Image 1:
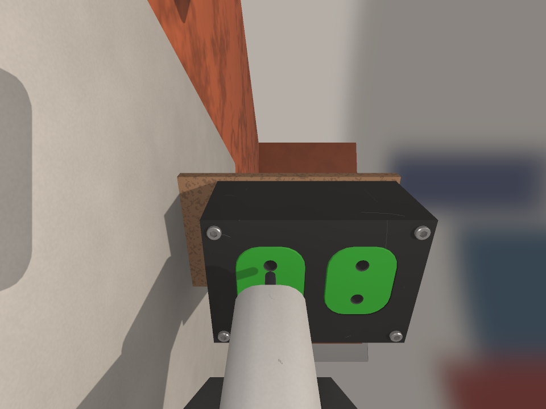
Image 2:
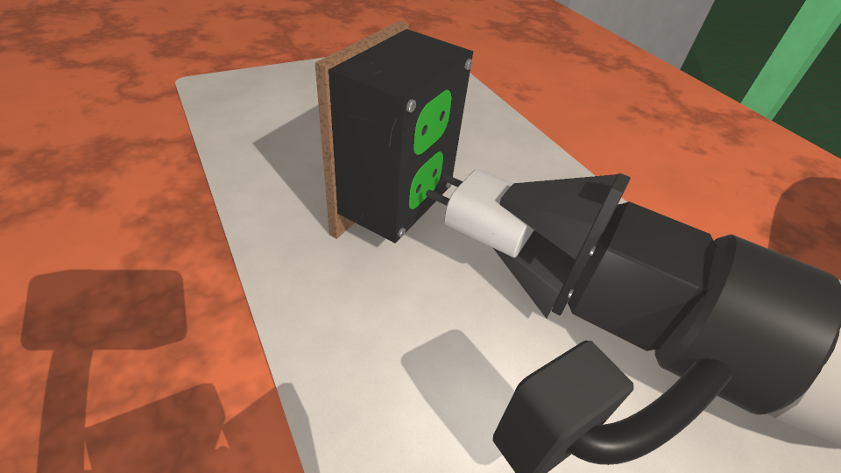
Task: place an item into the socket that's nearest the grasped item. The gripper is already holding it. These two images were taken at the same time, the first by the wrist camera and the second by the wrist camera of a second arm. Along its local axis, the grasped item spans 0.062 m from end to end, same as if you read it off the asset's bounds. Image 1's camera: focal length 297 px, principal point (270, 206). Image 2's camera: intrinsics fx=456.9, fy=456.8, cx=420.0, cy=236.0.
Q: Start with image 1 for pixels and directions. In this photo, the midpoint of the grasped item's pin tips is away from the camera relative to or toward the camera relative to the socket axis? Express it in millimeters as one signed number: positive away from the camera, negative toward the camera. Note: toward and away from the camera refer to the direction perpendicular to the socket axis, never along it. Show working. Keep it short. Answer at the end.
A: Image 1: leading end at (270, 292), socket at (270, 283)
Image 2: leading end at (435, 184), socket at (426, 180)
Let g be the gap along the axis, d the offset away from image 1's camera, and s the offset to the right in image 1
s ≈ 0.0 mm
In image 1 it looks 4.0 mm out along the axis: 0.64 g + 0.77 d = 4.0
In image 2 it looks 5.7 mm out along the axis: 0.93 g + 0.27 d - 0.24 s = 5.7
Solving: g = 6.1 mm, d = 0.1 mm
So: 0.1

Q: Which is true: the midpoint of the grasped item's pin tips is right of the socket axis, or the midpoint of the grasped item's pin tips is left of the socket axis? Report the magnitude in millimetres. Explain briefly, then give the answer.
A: Leading end at (270, 292), socket at (270, 283)
Gap along the axis ≈ 6.1 mm
Pushed straight in, it lands at (270, 283)
Its miss has a component of 0.0 px right
Scale that way ≈ 2.23 px/mm
Offset = 0.0 / 2.23 = 0.0 mm
So: 0.0 mm

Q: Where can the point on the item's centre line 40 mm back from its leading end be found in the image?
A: (270, 382)

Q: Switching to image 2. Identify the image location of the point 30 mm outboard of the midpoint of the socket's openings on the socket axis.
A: (470, 200)

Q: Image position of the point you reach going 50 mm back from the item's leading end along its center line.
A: (510, 218)

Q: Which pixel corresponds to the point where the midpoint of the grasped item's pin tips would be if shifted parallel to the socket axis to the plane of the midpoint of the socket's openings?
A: (426, 180)
